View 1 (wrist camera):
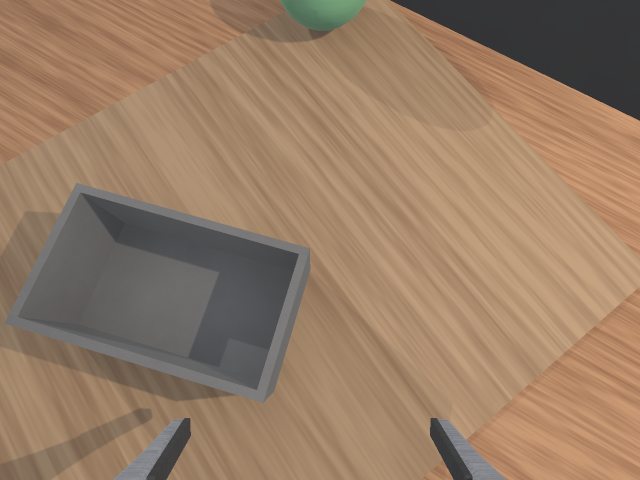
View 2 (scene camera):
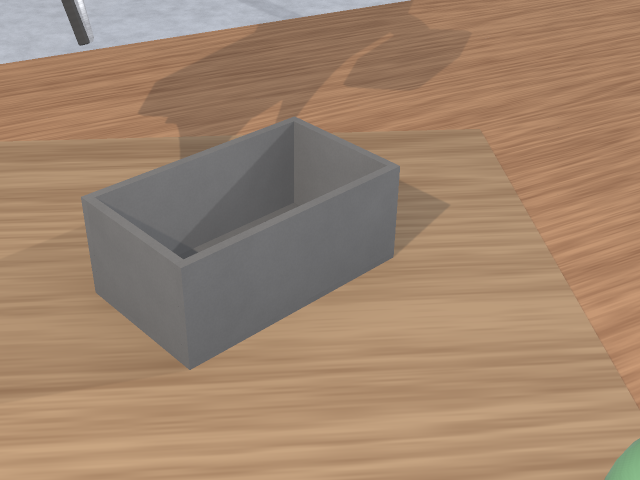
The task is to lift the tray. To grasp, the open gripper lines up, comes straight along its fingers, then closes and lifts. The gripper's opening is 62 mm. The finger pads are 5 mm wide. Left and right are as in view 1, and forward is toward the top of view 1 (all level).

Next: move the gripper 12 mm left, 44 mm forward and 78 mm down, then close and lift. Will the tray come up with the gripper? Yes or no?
Yes

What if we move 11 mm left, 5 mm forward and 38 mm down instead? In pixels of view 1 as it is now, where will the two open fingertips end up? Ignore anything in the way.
(194, 392) and (368, 392)

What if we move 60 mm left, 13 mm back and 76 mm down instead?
(102, 426) and (244, 426)

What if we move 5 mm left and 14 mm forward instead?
(177, 370) and (407, 370)

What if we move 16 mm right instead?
(252, 426) and (489, 426)

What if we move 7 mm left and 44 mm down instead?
(207, 403) and (375, 403)
